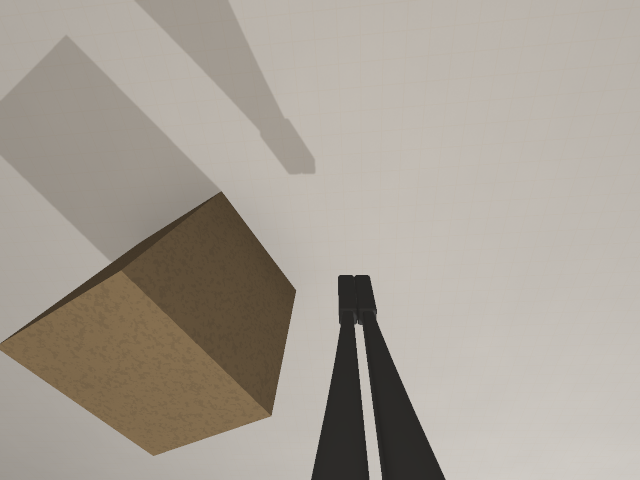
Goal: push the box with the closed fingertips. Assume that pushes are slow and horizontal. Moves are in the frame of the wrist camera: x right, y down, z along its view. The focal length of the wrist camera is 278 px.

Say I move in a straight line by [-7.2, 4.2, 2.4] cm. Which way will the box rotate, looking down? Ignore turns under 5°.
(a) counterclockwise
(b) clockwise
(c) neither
b

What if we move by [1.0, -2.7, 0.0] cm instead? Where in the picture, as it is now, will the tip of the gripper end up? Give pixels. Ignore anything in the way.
[373, 226]
